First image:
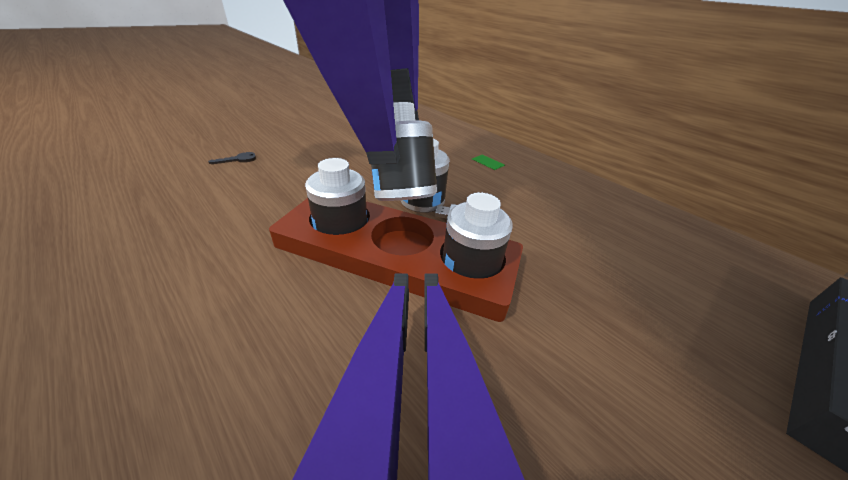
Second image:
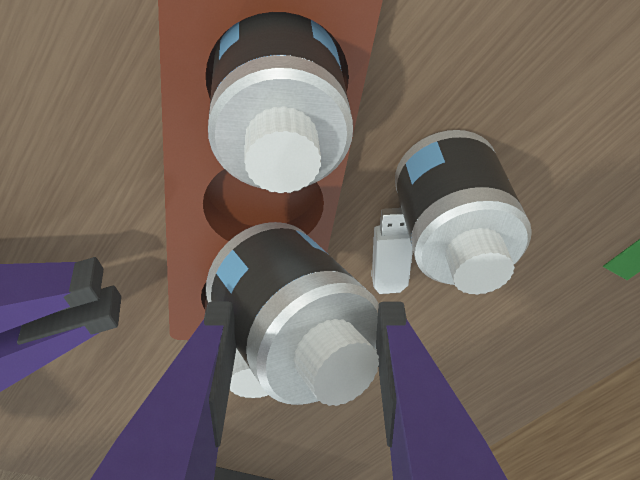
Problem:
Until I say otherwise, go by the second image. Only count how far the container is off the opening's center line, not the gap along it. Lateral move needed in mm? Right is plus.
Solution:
1.3 mm
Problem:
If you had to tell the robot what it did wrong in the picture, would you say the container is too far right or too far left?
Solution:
I'd say it's too far left.
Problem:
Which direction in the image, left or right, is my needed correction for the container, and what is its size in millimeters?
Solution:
Right, 1.3 mm
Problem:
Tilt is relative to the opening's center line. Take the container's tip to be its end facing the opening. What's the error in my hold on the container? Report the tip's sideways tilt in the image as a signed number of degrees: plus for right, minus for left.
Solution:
-23°
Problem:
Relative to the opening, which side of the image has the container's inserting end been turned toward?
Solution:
Left
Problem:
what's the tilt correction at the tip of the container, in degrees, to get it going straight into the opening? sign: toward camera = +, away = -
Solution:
+16°
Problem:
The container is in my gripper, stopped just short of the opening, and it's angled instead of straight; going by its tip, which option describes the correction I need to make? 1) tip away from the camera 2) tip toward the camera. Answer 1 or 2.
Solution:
2
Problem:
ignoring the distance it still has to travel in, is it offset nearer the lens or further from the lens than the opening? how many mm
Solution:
further from the lens, 2.3 mm
